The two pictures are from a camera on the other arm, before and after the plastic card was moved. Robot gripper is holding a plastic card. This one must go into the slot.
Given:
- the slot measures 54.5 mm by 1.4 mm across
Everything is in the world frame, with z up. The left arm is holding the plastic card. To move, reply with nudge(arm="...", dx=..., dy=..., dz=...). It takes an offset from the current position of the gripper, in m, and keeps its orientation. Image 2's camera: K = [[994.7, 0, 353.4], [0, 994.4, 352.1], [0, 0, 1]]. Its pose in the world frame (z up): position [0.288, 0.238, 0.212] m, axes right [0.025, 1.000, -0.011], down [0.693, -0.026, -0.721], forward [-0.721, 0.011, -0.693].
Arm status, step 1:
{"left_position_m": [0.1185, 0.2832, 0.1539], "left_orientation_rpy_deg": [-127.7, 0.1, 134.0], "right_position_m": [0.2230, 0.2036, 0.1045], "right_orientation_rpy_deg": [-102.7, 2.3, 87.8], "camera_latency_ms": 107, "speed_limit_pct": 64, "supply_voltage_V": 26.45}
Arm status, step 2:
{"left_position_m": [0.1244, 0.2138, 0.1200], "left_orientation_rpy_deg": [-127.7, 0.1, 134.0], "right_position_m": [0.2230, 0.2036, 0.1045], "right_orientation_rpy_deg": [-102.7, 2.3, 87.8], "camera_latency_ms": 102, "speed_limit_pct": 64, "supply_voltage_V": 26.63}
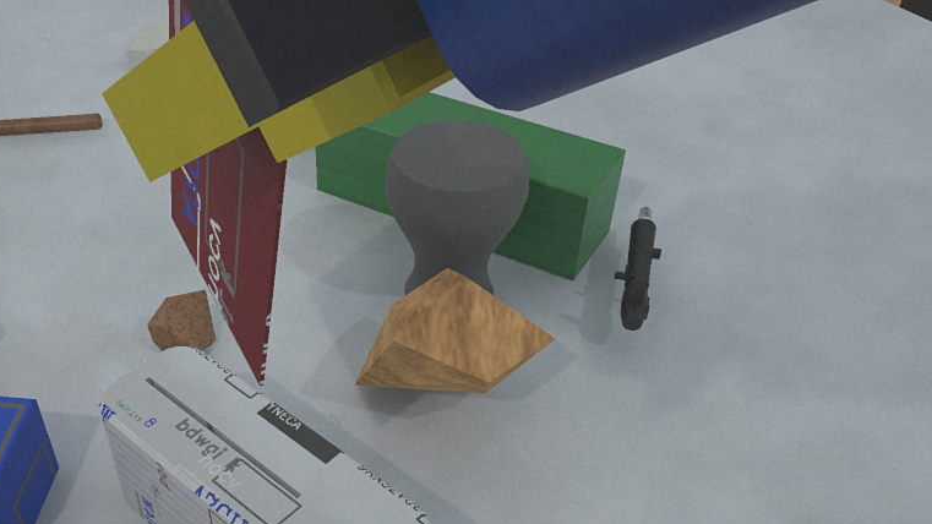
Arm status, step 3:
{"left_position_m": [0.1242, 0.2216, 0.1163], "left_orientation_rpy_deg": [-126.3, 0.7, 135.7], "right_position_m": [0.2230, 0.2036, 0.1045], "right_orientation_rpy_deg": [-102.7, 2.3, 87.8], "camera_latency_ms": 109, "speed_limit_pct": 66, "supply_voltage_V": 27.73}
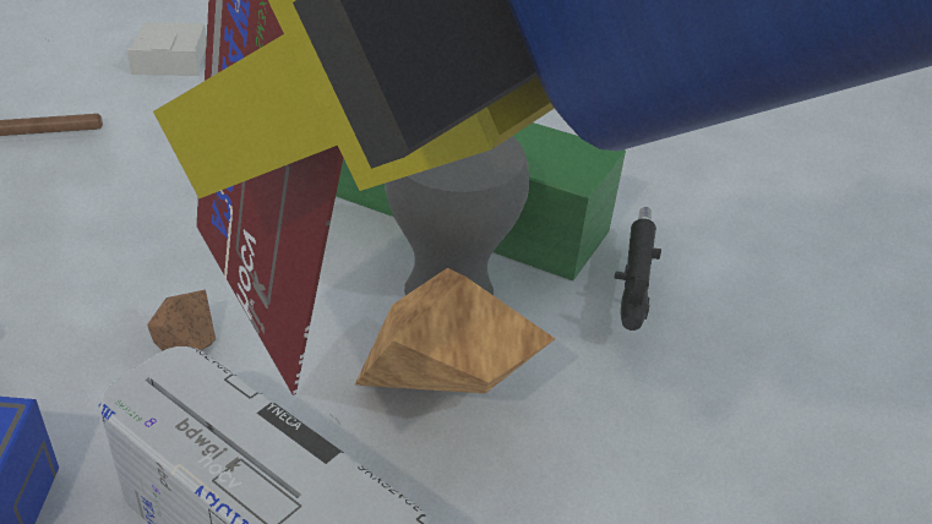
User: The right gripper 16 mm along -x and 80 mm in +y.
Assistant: nudge(arm="right", dx=-0.0160, dy=0.0800, dz=0.0000)
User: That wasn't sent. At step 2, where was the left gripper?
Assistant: [0.1244, 0.2138, 0.1200]
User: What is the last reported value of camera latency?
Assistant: 109 ms
